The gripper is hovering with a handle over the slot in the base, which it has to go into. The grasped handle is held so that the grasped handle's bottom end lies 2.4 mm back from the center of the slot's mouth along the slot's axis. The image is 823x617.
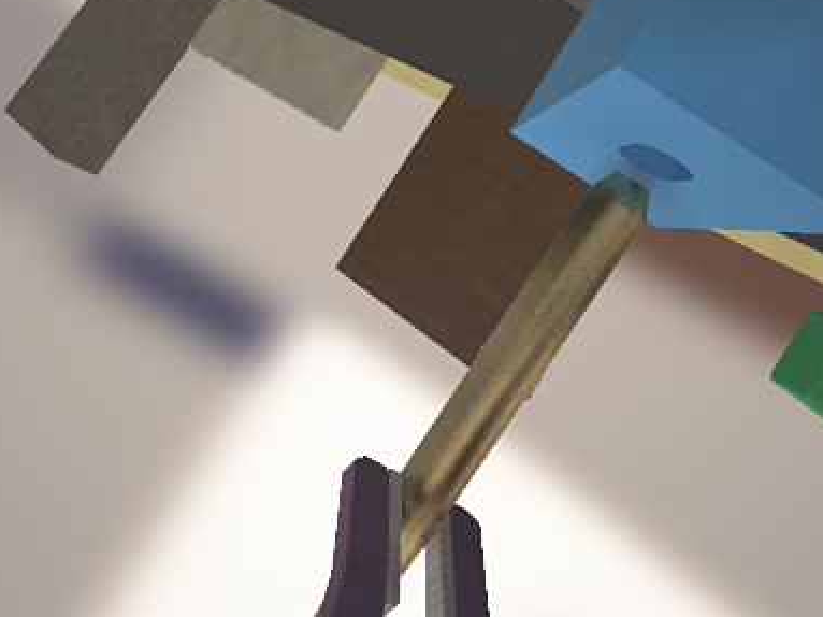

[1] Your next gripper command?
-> Tilt the handle's back end 3° right and 13° towards the camera, pivoting on its leading end. Twist it 18° counterclockwise, as seen from its back end. Shift the handle 1.4 mm right and 5.3 mm towards the camera. Then guide it straight in.
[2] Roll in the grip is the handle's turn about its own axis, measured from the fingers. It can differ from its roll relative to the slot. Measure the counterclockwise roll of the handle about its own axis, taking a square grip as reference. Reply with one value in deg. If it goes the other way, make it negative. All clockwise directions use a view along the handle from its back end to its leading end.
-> -3
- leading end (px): [632, 180]
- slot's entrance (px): [654, 163]
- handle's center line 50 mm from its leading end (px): [453, 448]
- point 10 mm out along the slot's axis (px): [619, 223]
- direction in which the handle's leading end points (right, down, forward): [0.53, -0.84, -0.09]
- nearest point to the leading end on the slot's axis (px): [646, 177]
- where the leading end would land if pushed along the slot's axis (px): [640, 166]
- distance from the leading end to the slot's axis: 5.5 mm
